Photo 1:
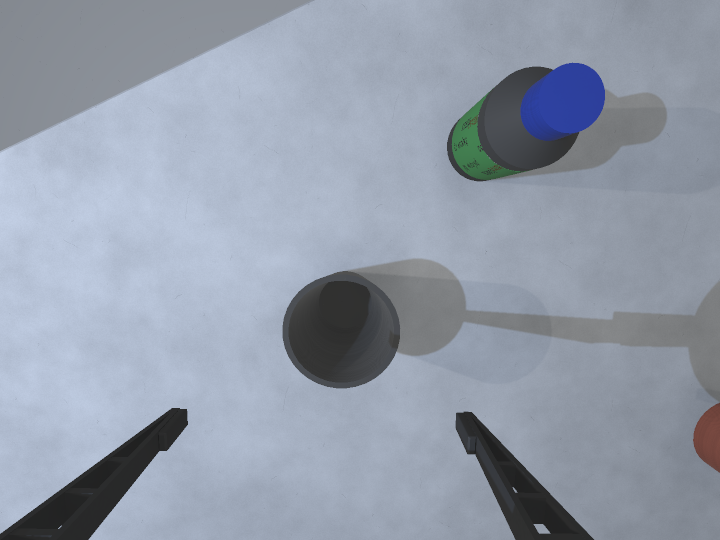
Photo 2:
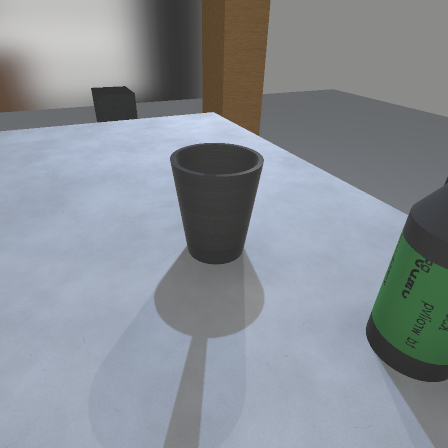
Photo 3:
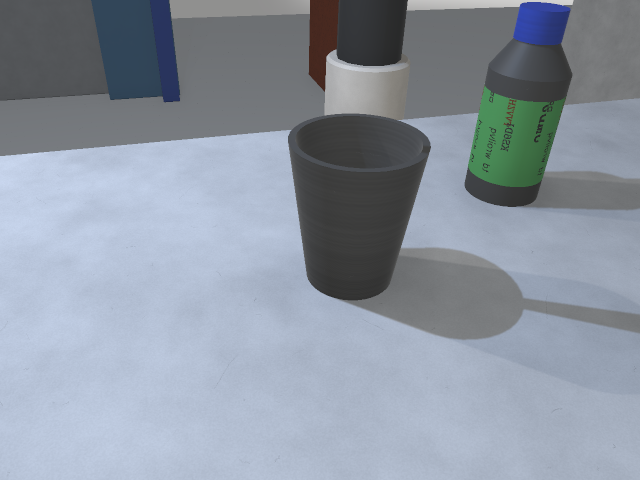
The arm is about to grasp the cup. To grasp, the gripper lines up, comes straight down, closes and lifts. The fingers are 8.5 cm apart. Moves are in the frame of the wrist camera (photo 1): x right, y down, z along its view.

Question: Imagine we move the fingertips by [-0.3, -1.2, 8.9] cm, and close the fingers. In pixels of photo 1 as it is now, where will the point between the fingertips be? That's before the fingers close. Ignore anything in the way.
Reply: [331, 334]

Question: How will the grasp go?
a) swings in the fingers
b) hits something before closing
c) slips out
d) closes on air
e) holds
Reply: d

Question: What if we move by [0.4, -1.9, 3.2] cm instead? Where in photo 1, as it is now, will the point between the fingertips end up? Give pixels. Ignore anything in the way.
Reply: [338, 341]

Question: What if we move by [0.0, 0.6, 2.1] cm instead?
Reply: [327, 413]

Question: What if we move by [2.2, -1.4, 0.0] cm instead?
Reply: [392, 373]

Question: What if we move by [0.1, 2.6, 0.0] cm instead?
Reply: [326, 500]
